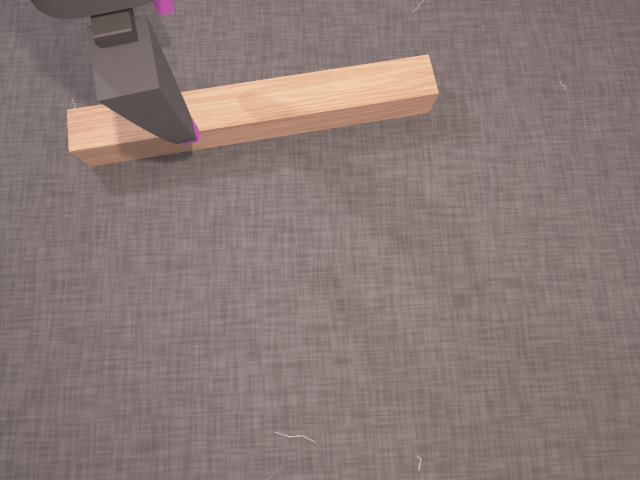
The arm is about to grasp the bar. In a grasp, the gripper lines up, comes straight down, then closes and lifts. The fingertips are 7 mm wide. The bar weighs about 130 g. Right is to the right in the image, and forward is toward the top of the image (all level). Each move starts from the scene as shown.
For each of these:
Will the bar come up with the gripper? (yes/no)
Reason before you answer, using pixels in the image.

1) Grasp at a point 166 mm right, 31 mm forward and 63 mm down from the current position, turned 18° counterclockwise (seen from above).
Open fingertips: [397, 49] and [456, 126]
Their height above the table: 7 mm
Way in: clear.
The fingers overlap it by 19 mm from their tips.
They meet a corner or a slope.
That's too steep for friction to hold.
Answer: no

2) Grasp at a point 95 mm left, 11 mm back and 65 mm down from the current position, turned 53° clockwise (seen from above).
Open fingertips: [39, 175] and [116, 100]
Their height above the table: 6 mm
Way in: clear.
The fingers overlap it by 20 mm from their tips.
They meet a corner or a slope.
That's too steep for friction to hold.
Answer: no

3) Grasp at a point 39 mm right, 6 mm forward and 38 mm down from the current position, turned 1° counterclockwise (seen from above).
Open fingertips: [241, 48] and [266, 147]
Their height above the table: 33 mm
Way in: clear.
Between the pads: nothing. They close 7 mm short of it.
Answer: no
